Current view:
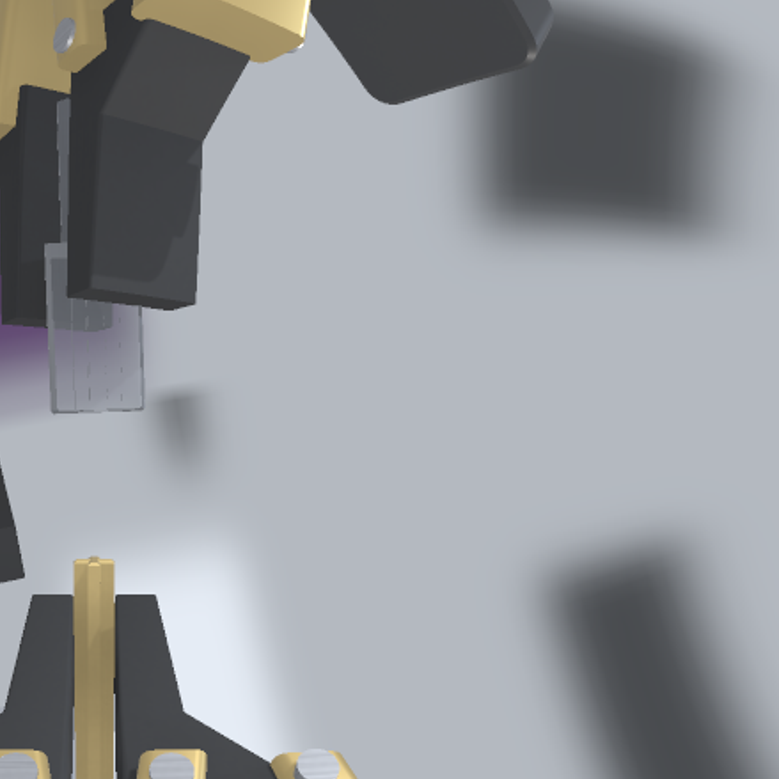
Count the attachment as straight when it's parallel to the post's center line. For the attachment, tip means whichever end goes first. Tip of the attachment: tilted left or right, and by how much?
Right by 2.1°
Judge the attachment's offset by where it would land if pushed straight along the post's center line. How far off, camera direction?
3.9 mm too close to the camera.
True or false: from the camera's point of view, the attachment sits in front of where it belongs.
True
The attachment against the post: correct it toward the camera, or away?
away
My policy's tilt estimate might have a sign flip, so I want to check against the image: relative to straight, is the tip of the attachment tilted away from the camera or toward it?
The tip is tilted away from the camera.
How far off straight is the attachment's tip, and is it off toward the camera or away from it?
2.2°, away from the camera
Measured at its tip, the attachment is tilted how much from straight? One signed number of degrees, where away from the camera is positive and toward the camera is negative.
+2.2°
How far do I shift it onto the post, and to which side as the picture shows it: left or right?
0.6 mm to the left
